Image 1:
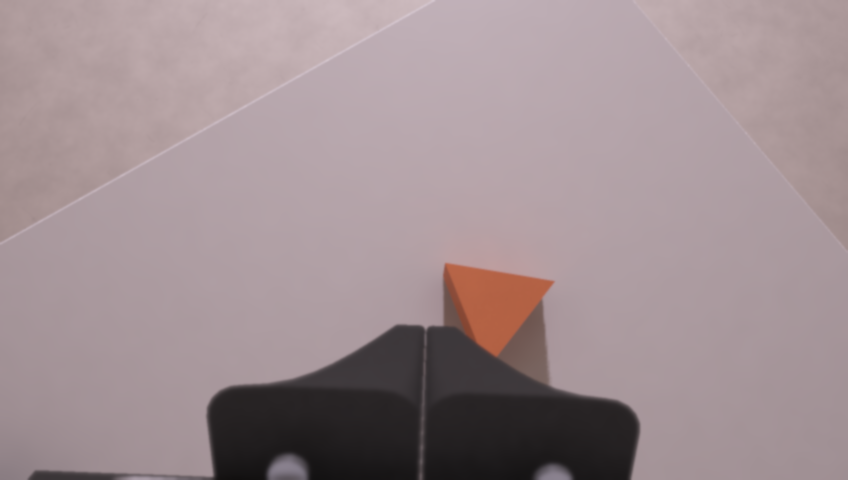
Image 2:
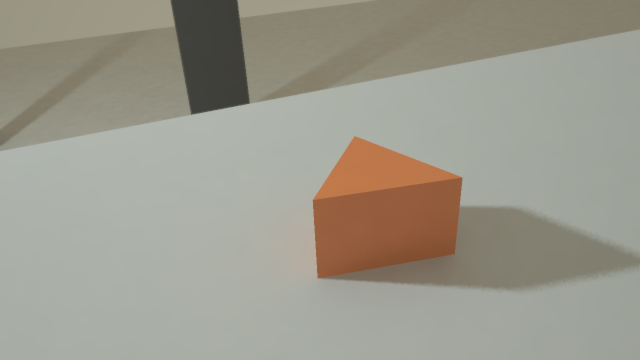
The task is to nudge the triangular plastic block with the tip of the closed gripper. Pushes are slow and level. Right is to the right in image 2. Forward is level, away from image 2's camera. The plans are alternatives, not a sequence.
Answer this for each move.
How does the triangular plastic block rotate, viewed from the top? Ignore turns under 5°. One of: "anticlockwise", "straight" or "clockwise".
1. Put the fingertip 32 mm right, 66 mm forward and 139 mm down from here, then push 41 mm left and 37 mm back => clockwise
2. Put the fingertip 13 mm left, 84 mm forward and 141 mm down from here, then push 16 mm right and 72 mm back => clockwise
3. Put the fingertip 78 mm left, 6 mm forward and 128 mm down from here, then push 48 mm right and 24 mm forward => anticlockwise
